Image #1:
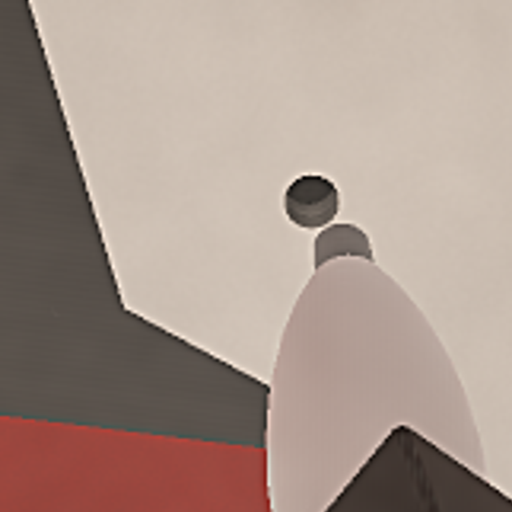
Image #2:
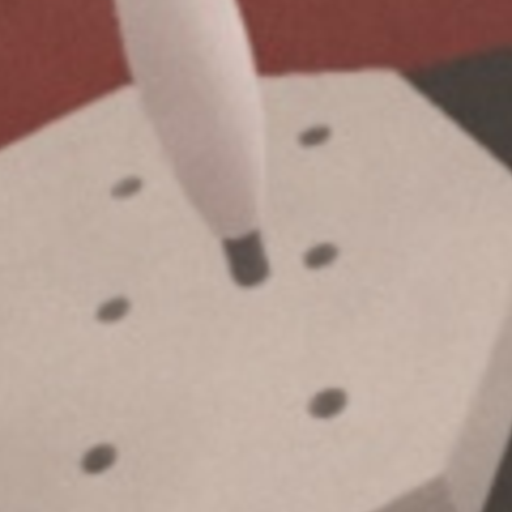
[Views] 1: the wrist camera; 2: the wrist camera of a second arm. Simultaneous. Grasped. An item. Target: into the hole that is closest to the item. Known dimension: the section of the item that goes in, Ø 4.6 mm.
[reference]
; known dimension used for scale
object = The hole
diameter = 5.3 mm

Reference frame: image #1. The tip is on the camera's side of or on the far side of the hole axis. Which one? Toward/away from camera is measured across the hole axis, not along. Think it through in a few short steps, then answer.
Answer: Image #1: tip at (341, 248), hole at (311, 201)
Image #2: tip at (251, 275), hole at (327, 403)
Let g be the gap along the axis, d the offset away from image #1's camera, and s the offset to the right in image #1
s ≈ 1.9 mm
In image #1 it looks 4.0 mm out along the axis: 0.31 g + 0.95 d - 0.02 s = 4.0
In image #2 it looks 17.0 mm out along the axis: 0.77 g + 0.04 d + 0.64 s = 17.0
Solving: g = 20.6 mm, d = -2.5 mm
Answer: Camera's side

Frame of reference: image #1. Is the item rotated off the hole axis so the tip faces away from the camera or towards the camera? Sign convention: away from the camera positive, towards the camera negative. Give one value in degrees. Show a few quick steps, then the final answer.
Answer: If it were straight, the item would be seen about 20° from end-on
It's seen about 25° from end-on
Its tail end leans 25 - 20 = 5° away from the camera, so its tip points towards the camera
Answer: -5
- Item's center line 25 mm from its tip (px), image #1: (367, 419)
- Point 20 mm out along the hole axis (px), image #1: (322, 277)
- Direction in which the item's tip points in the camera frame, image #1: [0.03, -0.31, 0.95]
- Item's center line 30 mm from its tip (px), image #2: (188, 54)
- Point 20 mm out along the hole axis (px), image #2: (277, 279)
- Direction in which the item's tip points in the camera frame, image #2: [0.20, 0.81, 0.55]
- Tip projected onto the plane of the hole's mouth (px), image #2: (305, 402)
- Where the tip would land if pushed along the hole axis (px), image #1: (327, 174)

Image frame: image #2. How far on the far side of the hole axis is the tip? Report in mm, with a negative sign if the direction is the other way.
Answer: 1.8

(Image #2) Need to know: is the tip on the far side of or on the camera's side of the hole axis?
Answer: Far side
